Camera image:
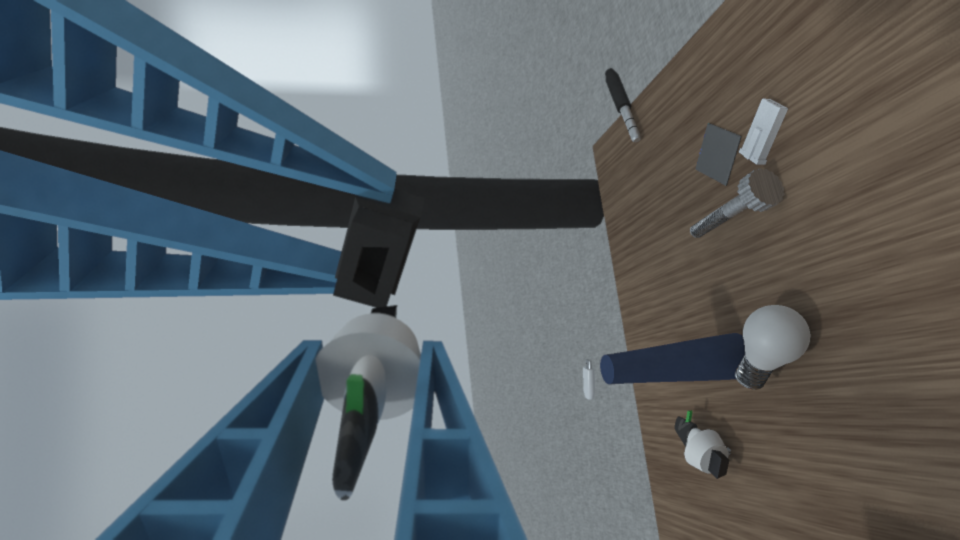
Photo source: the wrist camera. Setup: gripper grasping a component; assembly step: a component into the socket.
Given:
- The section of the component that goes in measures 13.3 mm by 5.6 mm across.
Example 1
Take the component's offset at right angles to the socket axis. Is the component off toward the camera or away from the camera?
away from the camera

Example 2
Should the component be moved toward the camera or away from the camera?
toward the camera

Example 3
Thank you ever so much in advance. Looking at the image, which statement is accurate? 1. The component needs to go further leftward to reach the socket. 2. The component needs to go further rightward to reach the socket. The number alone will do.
1

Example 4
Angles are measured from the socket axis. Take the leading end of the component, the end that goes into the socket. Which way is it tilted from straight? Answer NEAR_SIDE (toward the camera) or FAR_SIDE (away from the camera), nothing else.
NEAR_SIDE

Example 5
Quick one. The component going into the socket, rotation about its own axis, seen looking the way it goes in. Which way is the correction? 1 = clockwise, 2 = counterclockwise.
1

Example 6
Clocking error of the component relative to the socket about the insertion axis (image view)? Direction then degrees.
CCW 12.0 deg

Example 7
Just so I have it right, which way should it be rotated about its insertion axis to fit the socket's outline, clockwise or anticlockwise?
Clockwise
